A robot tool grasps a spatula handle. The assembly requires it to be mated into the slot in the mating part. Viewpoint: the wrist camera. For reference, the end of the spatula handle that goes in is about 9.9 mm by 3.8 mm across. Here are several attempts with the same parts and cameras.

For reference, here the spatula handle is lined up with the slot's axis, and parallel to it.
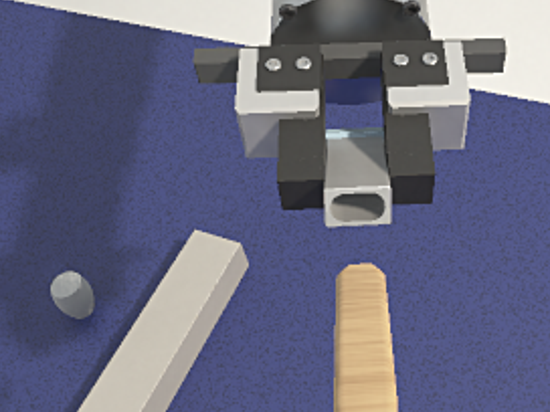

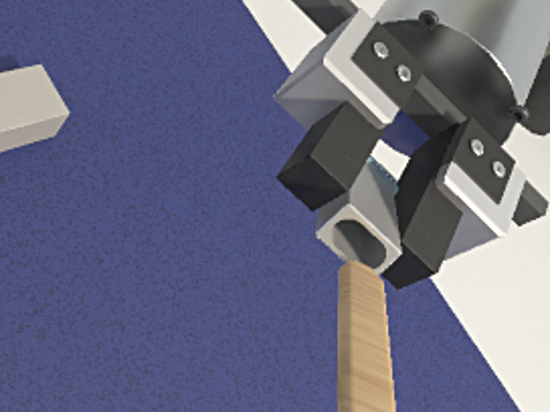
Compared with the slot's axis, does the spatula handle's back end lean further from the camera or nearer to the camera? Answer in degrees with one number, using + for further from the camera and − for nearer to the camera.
2
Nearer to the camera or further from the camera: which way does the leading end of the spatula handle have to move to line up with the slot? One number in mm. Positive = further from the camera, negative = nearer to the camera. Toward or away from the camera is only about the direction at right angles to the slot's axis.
-4
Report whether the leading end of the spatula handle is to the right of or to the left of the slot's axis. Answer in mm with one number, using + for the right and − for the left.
0
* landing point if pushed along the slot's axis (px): (360, 261)
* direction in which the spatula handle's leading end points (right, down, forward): [-0.07, -0.29, 0.95]

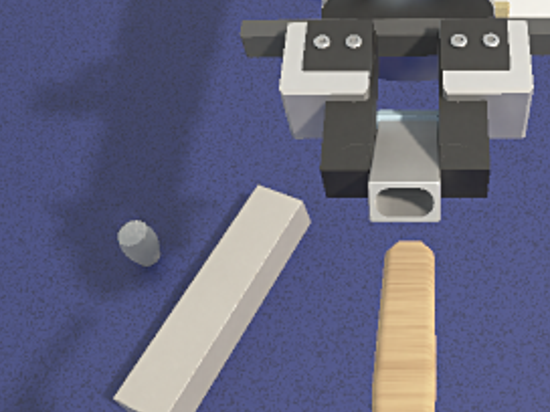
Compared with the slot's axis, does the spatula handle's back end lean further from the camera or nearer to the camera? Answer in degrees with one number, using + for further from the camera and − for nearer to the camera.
0
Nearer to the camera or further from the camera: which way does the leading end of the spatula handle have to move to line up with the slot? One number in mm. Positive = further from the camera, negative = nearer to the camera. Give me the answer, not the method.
0
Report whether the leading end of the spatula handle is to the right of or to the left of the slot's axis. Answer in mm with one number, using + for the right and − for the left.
2
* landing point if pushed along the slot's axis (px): (411, 204)
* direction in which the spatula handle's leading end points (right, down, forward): [0.03, -0.36, 0.93]

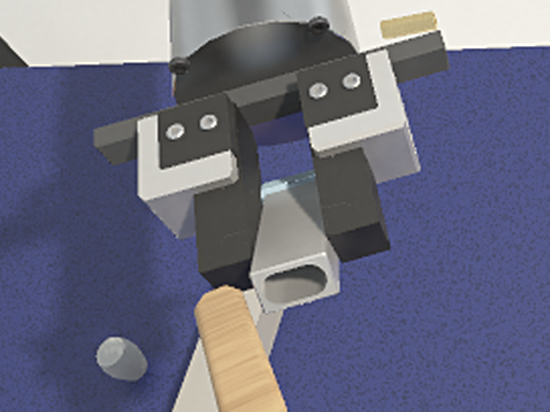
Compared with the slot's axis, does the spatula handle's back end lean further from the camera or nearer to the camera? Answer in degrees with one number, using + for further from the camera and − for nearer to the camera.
-8
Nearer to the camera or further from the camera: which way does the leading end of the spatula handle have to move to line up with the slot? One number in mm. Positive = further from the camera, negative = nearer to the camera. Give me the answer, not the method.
-4
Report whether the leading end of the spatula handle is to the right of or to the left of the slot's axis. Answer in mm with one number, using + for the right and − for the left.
-15
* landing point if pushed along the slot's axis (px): (217, 290)
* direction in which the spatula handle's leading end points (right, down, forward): [-0.35, -0.24, 0.90]

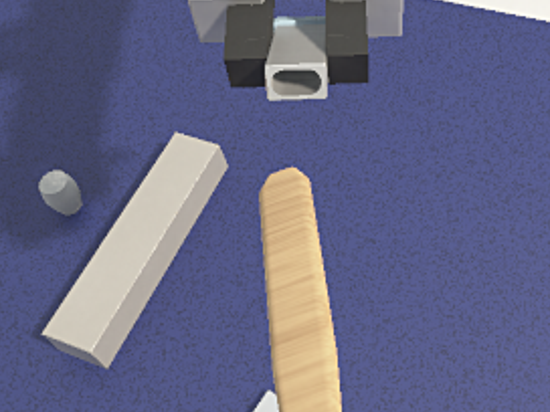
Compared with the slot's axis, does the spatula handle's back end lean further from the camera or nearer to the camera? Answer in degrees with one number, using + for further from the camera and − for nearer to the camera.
12
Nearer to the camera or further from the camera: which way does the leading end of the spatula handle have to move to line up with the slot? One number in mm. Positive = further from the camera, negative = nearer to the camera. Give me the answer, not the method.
6
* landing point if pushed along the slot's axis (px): (299, 63)
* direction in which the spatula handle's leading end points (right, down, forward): [-0.20, -0.57, 0.80]

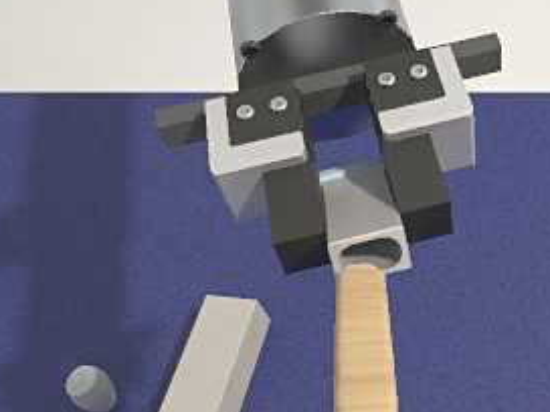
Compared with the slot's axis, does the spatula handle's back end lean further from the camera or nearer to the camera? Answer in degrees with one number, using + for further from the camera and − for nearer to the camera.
1
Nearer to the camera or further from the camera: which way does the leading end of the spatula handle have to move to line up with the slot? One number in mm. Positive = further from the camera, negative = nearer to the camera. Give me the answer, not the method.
-1
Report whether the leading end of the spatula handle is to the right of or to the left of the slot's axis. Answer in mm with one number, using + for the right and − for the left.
-3
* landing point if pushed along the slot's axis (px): (359, 263)
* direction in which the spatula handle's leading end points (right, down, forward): [-0.07, -0.29, 0.95]

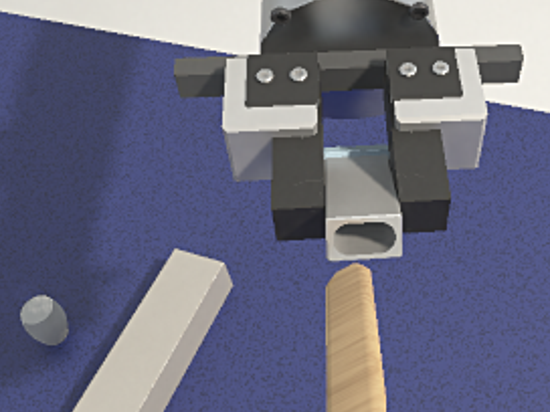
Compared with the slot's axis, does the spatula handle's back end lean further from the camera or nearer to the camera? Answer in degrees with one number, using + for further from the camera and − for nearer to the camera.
0
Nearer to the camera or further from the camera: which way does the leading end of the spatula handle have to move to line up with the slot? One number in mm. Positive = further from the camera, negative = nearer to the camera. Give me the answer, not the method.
-4
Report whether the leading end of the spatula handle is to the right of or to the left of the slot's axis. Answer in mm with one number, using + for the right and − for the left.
-4
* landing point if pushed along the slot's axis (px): (346, 258)
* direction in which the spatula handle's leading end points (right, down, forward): [-0.10, -0.28, 0.96]
